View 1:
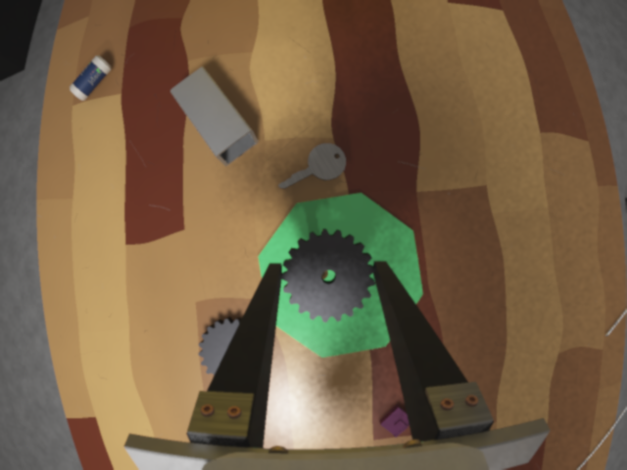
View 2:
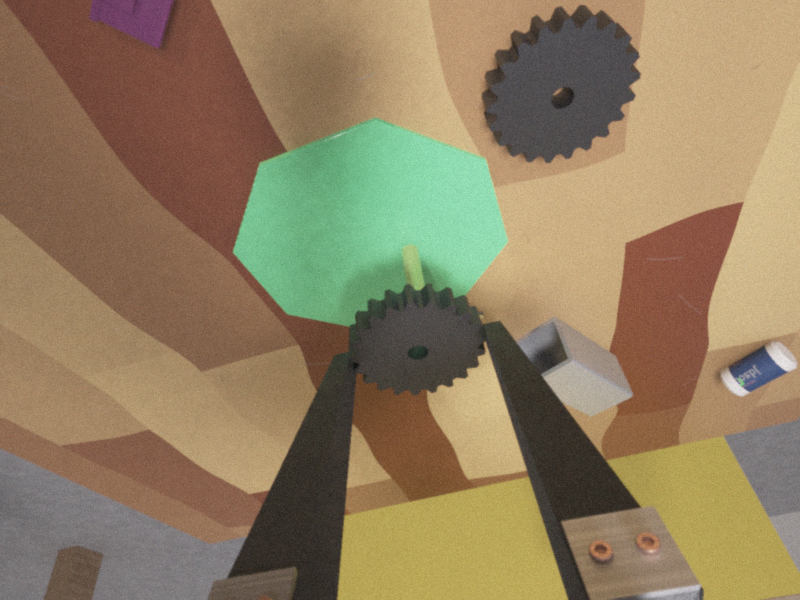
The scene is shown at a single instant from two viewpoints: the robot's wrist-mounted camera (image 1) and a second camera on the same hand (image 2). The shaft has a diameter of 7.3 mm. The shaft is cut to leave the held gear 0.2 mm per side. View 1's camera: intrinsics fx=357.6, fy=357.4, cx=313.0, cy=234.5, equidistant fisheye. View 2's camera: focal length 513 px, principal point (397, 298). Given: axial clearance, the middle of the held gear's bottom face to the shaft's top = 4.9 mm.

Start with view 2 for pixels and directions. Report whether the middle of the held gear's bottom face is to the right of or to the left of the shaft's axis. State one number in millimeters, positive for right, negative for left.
-3
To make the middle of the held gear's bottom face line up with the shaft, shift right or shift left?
right
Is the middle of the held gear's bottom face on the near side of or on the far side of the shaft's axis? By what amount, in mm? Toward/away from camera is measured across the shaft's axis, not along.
0 mm
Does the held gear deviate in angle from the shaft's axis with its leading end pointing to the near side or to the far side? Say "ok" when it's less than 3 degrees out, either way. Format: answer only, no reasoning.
far side
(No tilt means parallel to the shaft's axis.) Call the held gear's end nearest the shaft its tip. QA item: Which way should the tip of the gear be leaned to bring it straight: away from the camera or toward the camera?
The tip should be leaned 7° toward the camera.
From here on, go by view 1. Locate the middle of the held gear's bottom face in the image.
(328, 273)
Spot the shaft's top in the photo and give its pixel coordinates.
(322, 273)
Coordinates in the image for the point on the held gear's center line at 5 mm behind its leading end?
(328, 275)
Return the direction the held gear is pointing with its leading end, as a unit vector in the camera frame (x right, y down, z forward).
[0.01, -0.08, 1.00]
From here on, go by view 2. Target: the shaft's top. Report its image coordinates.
(422, 322)
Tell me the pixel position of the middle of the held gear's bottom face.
(415, 334)
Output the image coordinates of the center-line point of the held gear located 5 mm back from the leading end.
(416, 343)
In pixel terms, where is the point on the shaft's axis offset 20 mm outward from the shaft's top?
(429, 365)
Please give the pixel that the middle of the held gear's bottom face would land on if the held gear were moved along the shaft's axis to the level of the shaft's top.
(413, 324)
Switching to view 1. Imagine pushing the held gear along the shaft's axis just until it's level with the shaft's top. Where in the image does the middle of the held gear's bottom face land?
(327, 273)
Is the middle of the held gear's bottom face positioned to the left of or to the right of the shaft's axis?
right
